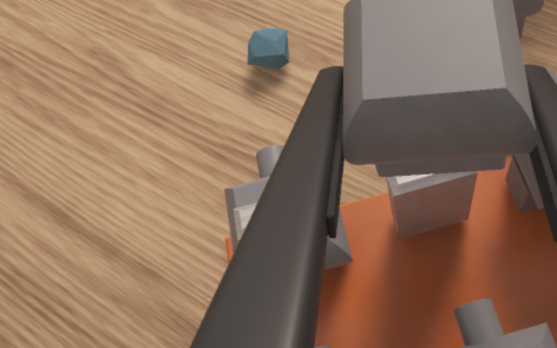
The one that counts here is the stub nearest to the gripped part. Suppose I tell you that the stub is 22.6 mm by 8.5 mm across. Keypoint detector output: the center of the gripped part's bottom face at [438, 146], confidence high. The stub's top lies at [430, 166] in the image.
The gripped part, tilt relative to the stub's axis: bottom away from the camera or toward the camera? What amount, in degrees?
Away, 1.3°
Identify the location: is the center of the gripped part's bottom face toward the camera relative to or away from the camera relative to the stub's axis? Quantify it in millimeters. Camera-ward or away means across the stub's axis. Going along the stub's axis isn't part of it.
Toward, 4.9 mm
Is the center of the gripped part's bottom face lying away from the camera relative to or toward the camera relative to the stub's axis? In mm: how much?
Toward, 4.9 mm
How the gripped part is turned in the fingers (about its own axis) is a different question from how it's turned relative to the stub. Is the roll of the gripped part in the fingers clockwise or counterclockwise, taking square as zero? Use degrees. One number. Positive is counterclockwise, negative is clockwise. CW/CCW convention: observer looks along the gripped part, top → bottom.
2.1
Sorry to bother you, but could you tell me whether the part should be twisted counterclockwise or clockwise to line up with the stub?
Counterclockwise
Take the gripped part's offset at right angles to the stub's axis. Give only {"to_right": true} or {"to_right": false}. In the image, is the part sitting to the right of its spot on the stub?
{"to_right": true}
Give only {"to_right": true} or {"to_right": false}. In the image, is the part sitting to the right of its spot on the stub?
{"to_right": true}
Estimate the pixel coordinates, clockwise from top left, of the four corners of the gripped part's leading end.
[376, 124], [497, 115], [505, 170], [378, 178]
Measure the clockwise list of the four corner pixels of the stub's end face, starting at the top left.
[393, 168], [462, 149], [468, 164], [398, 184]
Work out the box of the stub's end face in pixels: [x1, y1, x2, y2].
[393, 149, 468, 184]
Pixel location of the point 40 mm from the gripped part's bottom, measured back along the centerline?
[428, 44]
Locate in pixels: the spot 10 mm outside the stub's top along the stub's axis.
[430, 150]
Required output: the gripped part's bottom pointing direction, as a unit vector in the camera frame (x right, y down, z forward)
[0.17, 0.48, 0.86]
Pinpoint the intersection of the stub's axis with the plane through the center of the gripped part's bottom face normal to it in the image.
[431, 125]
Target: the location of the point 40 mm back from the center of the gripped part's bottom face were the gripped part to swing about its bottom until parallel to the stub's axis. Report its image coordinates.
[443, 39]
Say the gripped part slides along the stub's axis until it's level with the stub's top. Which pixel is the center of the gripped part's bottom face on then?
[436, 185]
